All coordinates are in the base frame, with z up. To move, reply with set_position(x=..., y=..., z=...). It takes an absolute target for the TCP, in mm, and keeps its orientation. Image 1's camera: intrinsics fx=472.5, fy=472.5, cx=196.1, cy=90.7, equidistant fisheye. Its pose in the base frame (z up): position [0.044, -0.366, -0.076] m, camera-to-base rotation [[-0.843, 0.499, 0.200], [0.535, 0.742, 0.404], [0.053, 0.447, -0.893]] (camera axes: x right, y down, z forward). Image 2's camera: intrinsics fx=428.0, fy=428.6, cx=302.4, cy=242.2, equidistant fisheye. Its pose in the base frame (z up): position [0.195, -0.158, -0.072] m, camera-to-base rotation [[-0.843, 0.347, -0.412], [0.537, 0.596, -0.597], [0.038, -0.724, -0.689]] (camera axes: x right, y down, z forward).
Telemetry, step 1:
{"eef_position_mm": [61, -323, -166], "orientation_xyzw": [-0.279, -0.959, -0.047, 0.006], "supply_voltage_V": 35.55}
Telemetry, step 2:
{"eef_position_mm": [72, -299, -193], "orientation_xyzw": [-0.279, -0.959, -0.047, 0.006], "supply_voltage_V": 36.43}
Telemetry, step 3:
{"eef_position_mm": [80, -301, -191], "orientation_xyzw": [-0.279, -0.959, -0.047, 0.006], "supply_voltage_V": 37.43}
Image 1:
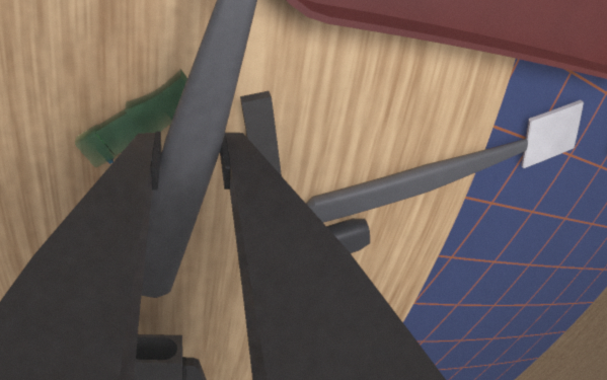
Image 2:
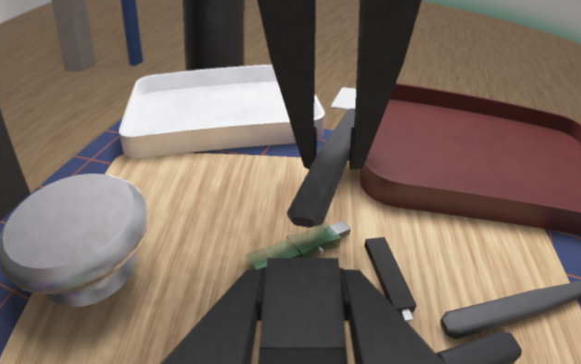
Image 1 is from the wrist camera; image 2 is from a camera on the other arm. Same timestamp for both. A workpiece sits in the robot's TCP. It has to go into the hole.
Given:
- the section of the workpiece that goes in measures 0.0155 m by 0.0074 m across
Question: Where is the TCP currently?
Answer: [80, -301, -191]
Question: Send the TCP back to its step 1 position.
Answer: set_position(x=61, y=-323, z=-166)
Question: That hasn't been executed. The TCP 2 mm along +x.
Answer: set_position(x=82, y=-301, z=-191)
